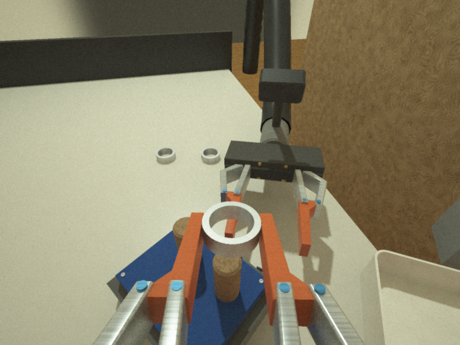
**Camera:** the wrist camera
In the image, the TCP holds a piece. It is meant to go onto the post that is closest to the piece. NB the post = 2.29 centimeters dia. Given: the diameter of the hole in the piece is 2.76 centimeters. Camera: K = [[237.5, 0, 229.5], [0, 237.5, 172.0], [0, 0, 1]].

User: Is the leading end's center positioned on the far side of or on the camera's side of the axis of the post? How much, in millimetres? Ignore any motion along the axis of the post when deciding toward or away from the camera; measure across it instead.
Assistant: Camera's side, 5.4 mm
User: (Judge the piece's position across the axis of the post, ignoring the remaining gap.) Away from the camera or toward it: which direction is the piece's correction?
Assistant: Away from the camera.
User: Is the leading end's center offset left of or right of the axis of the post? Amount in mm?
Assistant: Right, 2.4 mm
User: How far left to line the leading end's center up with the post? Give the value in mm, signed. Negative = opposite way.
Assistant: 2.4
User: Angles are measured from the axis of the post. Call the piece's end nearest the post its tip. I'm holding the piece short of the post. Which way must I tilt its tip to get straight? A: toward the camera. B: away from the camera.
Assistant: B
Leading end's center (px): [231, 234]
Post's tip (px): [227, 260]
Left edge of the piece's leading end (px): [202, 233]
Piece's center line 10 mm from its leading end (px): [231, 223]
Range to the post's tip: 19.7 cm
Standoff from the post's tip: 43.8 mm
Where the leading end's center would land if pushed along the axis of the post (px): [230, 267]
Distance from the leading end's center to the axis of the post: 5.9 mm
